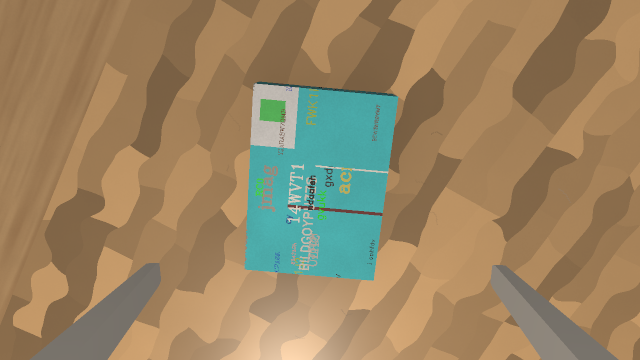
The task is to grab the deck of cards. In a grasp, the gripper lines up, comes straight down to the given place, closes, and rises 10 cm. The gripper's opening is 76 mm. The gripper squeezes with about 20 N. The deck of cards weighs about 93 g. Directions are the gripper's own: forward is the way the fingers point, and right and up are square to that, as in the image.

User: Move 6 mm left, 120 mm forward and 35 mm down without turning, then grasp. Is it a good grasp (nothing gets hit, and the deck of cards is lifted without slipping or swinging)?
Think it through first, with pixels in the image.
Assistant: Open fingertips: (239, 225) and (387, 225)
Their height above the table: 11 mm
Way in: clear.
The fingers overlap it by 7 mm from their tips.
Width at the pads: 66 mm
Once gripped, the pads press on it about 5° from head-on.
Weight: about 93 g
Center of mass: (317, 182), 22 mm horizontally from the middle of where it's gripped
The pads can hold that.
Answer: Yes
